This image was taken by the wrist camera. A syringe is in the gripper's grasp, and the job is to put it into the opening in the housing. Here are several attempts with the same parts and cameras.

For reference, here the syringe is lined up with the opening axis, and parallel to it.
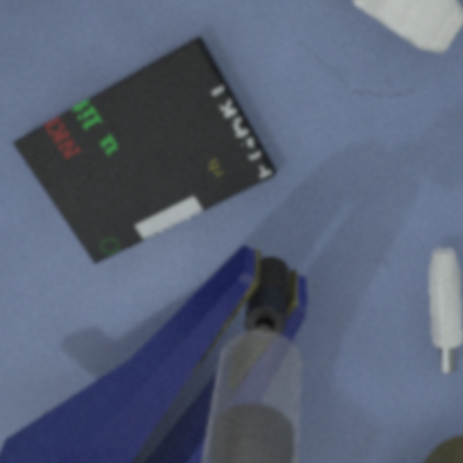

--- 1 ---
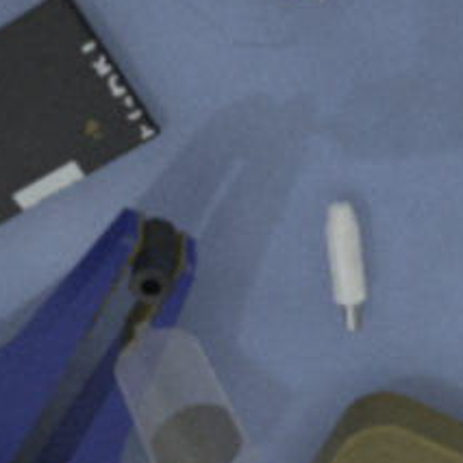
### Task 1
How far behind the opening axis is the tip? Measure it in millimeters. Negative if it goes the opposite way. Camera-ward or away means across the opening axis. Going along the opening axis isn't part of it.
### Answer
6
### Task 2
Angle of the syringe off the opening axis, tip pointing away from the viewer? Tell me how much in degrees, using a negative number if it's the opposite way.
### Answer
0
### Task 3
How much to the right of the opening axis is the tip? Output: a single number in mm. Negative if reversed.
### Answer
-1
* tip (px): (142, 327)

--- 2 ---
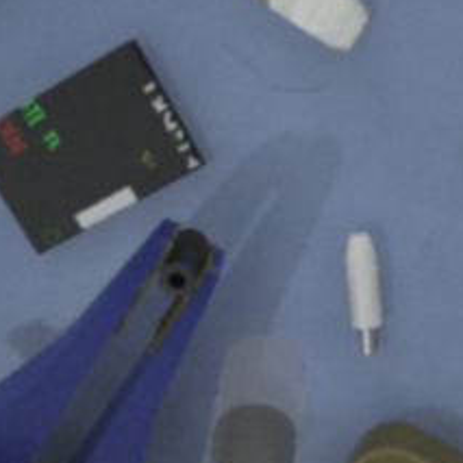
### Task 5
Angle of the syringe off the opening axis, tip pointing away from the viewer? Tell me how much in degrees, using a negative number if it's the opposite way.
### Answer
-5
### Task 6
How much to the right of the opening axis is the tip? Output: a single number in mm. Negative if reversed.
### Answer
26
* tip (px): (269, 335)

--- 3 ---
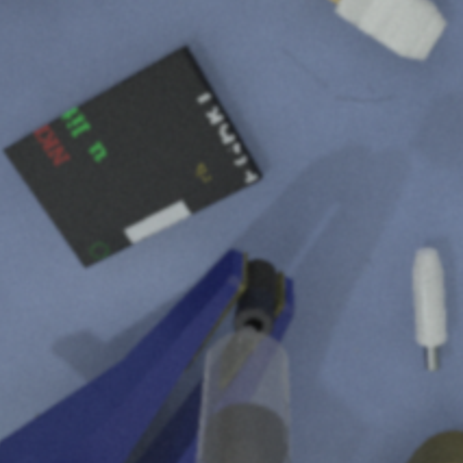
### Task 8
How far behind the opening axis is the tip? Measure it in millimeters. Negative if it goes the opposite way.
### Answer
-3
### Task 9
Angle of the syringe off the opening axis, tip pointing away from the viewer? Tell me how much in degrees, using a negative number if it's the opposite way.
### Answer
1
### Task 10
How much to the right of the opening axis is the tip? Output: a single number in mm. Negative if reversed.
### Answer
-1
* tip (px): (247, 332)

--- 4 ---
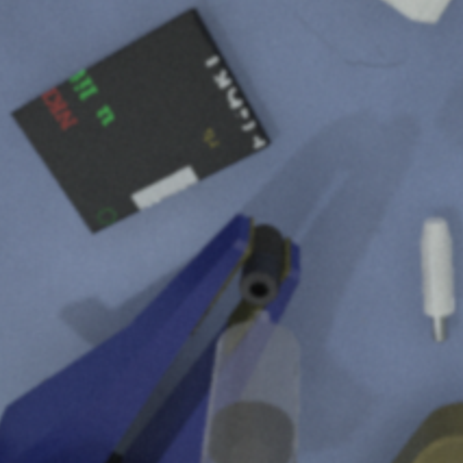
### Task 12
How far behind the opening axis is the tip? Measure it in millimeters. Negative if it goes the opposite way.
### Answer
-1
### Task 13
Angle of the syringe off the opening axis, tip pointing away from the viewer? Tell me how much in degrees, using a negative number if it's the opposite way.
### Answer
-4
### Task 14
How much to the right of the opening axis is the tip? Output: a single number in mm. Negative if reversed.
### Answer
1
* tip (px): (262, 316)
